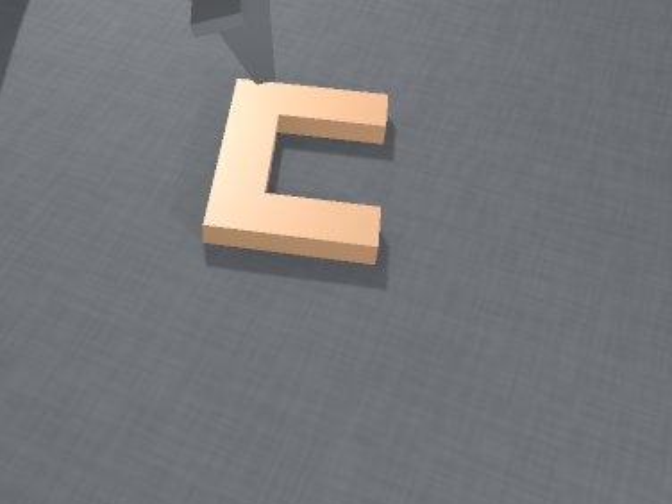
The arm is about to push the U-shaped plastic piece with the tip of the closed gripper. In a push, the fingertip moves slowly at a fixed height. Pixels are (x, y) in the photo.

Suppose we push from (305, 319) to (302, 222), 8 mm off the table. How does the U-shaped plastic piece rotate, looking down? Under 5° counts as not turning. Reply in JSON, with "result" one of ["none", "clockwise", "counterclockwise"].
{"result": "none"}
